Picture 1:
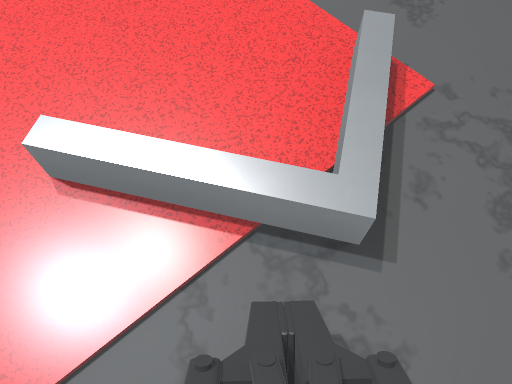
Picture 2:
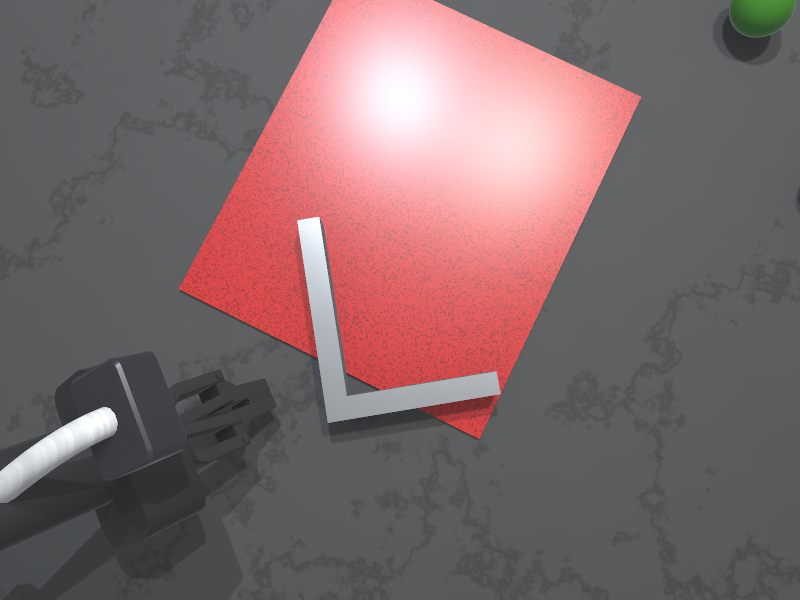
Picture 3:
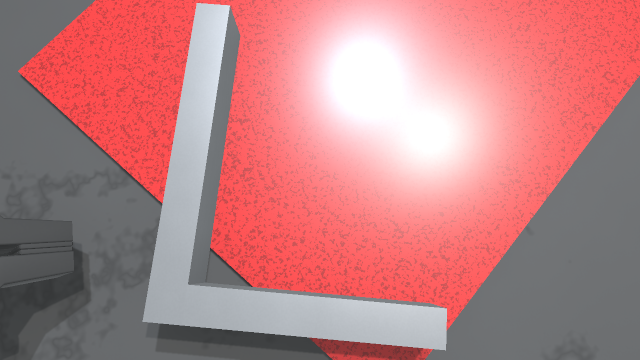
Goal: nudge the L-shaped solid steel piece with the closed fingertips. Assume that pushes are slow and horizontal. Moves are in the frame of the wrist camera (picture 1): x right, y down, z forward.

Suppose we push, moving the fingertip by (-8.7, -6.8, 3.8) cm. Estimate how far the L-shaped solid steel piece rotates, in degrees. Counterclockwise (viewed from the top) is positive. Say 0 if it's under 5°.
-11

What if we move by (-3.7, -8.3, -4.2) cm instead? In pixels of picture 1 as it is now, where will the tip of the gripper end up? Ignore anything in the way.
(130, 32)
